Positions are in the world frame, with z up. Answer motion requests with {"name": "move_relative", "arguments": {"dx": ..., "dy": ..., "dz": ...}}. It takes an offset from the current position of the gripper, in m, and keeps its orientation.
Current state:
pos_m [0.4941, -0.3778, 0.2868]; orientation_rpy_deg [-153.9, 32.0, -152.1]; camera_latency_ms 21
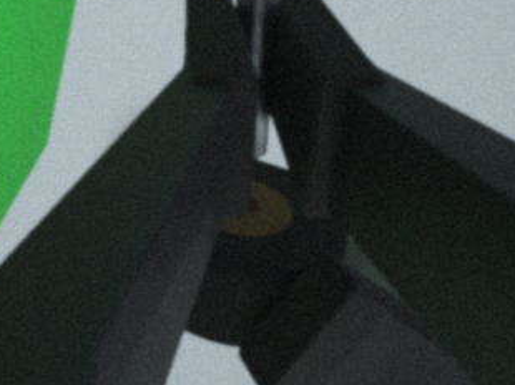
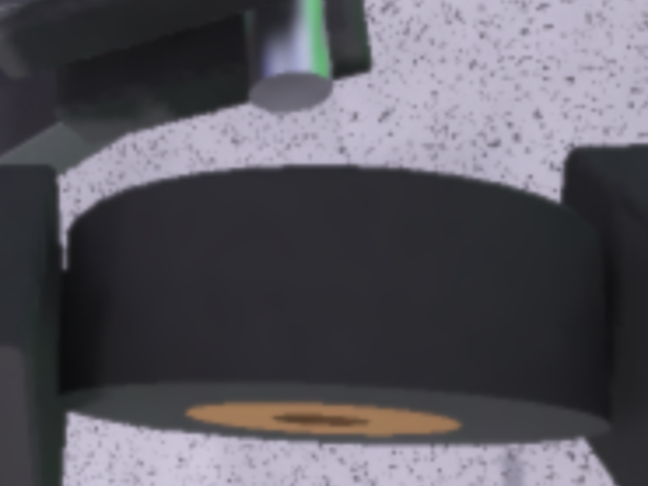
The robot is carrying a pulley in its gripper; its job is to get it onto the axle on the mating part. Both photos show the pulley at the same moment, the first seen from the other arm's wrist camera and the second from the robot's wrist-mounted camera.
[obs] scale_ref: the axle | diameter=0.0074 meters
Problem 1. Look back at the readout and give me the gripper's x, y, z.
[0.4941, -0.3778, 0.2868]
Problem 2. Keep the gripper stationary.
{"name": "move_relative", "arguments": {"dx": 0.0000, "dy": 0.0000, "dz": 0.0000}}
